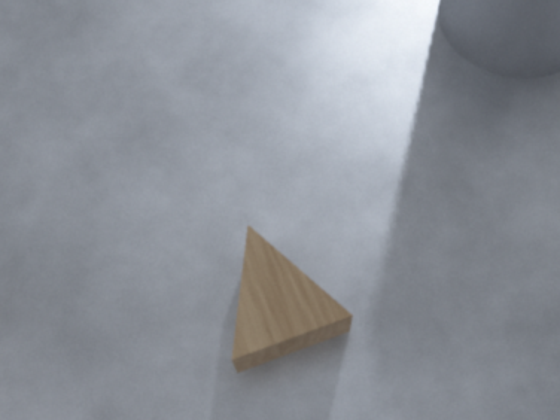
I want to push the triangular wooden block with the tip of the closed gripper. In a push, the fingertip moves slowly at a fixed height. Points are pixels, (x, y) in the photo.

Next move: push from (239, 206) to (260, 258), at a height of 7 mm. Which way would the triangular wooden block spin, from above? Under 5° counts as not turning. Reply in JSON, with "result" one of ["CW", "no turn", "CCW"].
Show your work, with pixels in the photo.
In the photo, it goes mostly down.
The center of mass is at (278, 306).
The push's line passes through the center of mass.
Pushing down, through the center of mass, slides it with almost no turn.
Answer: {"result": "no turn"}
